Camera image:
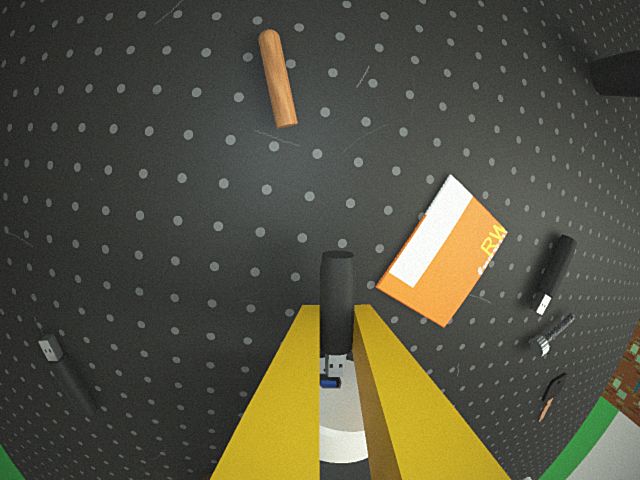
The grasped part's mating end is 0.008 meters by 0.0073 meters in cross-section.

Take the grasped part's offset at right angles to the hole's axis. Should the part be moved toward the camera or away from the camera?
toward the camera
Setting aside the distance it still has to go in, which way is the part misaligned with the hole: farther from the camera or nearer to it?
Farther
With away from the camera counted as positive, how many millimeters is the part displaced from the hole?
2.1 mm
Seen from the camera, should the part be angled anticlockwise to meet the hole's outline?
Yes
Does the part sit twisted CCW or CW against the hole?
It sits twisted 10.1° CW.
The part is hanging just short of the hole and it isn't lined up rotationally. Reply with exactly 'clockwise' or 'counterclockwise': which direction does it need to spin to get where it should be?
counterclockwise
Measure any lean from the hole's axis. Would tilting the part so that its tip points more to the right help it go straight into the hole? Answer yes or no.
no
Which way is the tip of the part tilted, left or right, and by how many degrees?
Right, 10.3 degrees
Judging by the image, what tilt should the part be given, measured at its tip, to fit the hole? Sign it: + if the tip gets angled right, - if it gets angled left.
-10.3°
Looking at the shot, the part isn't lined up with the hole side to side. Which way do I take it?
Left
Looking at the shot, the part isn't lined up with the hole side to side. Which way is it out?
Right
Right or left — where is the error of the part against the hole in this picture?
Right
